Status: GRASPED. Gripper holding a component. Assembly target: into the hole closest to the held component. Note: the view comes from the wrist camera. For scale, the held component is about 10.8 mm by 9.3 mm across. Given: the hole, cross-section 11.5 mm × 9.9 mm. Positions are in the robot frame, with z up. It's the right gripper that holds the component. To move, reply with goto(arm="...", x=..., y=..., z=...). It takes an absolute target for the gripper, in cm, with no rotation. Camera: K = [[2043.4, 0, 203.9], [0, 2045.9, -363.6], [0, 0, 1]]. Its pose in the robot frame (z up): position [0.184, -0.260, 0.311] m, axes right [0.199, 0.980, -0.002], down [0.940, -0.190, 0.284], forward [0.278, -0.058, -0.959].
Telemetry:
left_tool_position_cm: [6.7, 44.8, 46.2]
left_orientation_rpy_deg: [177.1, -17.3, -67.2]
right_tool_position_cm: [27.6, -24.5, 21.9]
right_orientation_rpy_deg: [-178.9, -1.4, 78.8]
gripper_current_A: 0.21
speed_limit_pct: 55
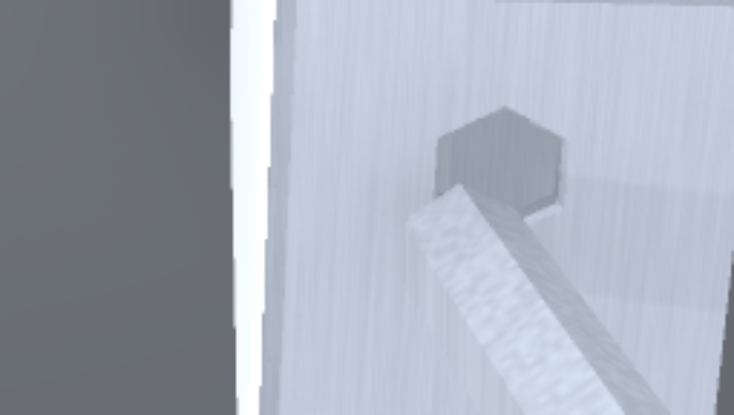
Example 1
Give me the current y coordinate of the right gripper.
-24.5
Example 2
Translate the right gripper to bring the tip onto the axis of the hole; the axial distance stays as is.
goto(arm="right", x=27.3, y=-24.0, z=21.9)
